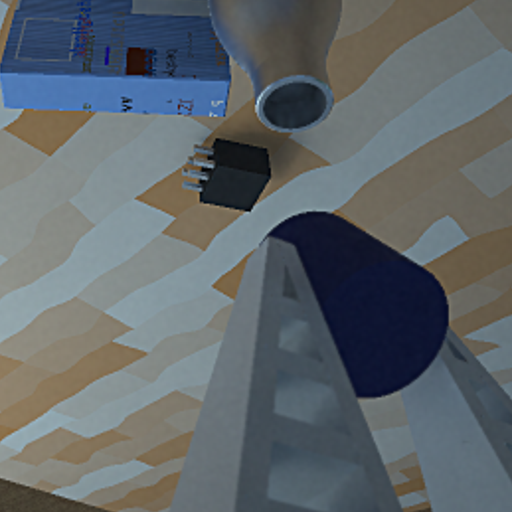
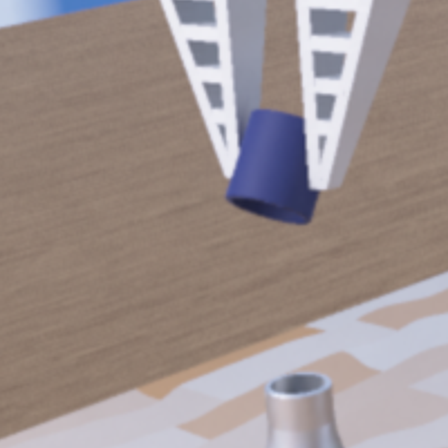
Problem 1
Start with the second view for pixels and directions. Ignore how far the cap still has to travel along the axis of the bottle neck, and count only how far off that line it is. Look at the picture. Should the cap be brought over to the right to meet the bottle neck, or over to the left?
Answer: right

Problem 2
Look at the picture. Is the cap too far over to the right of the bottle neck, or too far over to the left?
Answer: left

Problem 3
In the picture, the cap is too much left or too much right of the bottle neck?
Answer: Too much left

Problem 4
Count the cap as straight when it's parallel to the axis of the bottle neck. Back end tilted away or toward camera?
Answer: away

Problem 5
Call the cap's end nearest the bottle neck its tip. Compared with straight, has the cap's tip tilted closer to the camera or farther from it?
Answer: Closer to the camera.

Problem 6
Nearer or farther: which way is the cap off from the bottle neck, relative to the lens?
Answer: Farther

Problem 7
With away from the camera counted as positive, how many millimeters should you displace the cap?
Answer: -2.5 mm

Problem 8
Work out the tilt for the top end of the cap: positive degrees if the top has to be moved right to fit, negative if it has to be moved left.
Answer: -21°
